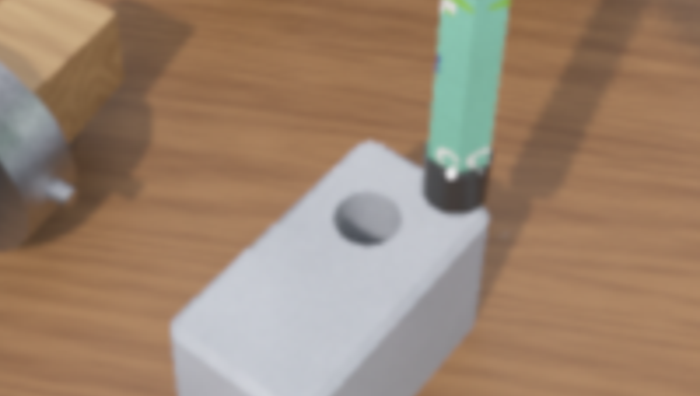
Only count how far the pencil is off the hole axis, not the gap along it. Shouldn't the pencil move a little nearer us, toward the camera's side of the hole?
No
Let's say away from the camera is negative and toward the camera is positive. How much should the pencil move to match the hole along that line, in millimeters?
-7.4 mm
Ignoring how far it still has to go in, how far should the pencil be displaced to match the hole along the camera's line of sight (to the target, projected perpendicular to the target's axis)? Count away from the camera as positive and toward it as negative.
+7.4 mm
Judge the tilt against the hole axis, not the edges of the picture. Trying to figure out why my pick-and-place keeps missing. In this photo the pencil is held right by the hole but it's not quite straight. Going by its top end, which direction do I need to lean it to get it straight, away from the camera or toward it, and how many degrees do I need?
Toward the camera, 3.0°
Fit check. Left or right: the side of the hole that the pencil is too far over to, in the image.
Right
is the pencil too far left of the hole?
no
